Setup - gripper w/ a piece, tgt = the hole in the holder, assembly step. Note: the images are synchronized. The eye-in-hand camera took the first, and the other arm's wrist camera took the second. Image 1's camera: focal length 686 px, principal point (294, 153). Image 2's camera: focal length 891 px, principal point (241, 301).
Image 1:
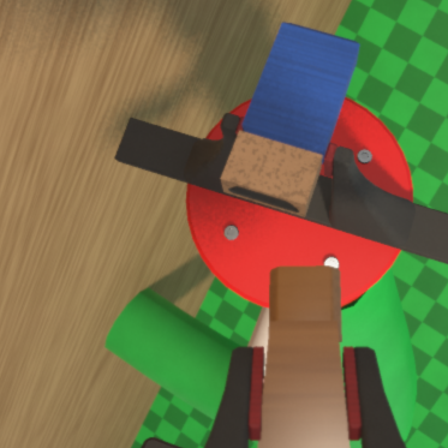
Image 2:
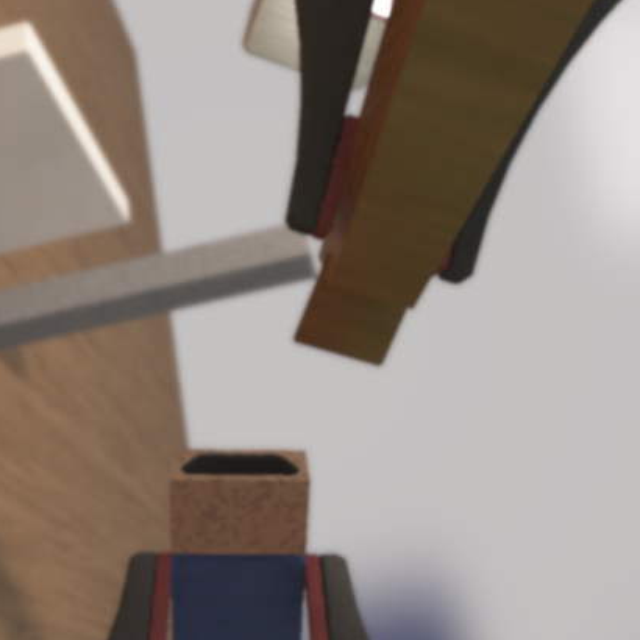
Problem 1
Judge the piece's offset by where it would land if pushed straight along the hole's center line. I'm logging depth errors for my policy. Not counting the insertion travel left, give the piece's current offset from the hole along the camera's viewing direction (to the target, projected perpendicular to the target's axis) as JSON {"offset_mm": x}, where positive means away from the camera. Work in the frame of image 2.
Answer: {"offset_mm": 10}
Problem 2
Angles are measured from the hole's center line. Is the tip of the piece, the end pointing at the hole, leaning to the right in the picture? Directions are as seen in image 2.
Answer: No
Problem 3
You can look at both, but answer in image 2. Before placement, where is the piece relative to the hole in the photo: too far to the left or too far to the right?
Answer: It's too far to the right.
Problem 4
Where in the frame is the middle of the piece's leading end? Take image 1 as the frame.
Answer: (304, 267)
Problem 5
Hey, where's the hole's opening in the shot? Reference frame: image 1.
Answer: (263, 198)
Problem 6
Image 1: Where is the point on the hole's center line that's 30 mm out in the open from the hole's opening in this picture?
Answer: (215, 331)
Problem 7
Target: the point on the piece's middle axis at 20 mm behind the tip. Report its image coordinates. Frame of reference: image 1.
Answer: (305, 373)
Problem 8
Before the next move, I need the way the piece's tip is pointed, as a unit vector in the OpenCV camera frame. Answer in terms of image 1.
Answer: [0.00, -0.93, 0.38]
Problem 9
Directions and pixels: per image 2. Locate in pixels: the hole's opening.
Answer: (240, 464)
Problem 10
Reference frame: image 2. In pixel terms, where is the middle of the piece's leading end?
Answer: (335, 350)
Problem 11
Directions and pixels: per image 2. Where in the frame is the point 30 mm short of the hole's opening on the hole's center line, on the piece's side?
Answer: (244, 262)
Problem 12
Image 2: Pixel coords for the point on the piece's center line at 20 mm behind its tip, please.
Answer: (388, 225)
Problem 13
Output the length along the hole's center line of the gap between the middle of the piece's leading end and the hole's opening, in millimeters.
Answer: 14
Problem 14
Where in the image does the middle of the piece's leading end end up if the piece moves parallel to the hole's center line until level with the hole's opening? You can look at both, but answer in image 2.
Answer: (330, 435)
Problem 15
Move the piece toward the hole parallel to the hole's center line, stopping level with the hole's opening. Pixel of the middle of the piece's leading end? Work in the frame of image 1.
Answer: (325, 203)
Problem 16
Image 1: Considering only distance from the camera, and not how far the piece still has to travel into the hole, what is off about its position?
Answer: It is too close to the camera
